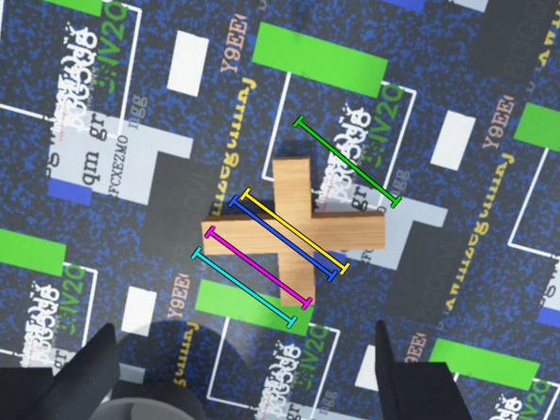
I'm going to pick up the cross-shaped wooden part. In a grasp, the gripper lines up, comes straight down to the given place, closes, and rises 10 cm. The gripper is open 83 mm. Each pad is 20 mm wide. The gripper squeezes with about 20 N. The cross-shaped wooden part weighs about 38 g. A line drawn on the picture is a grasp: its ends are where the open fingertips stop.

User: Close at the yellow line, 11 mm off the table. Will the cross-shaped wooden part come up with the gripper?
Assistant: Yes
